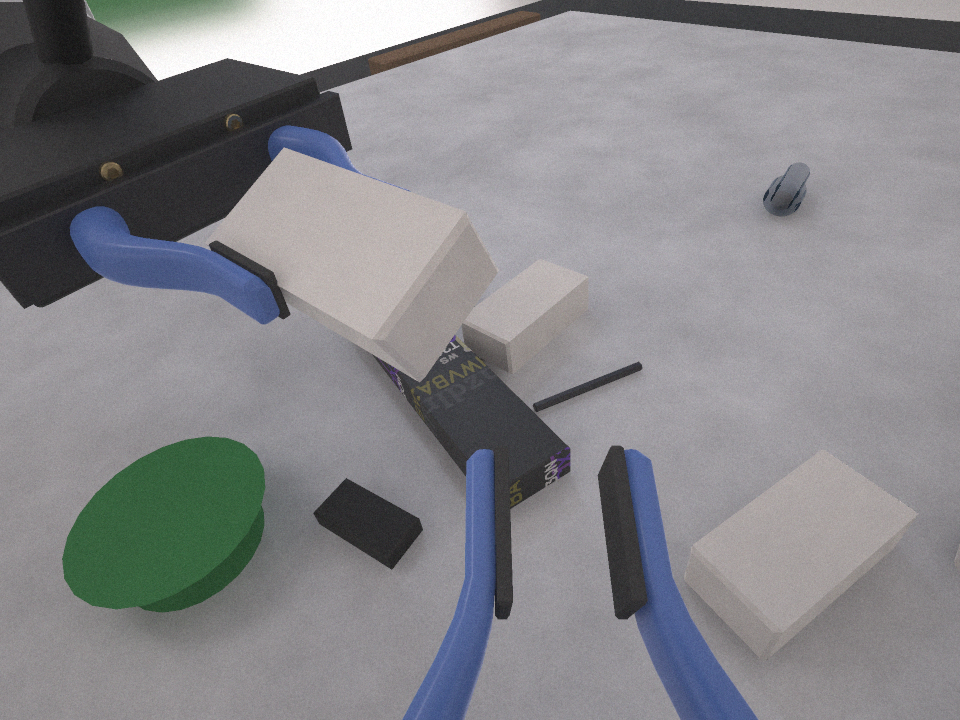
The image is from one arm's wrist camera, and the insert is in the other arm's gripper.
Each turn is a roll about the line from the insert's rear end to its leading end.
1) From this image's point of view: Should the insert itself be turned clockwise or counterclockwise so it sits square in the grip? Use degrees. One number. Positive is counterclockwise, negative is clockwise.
-24
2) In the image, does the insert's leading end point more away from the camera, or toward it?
Toward
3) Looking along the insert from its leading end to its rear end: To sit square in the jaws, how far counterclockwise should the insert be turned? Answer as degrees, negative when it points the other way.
-24
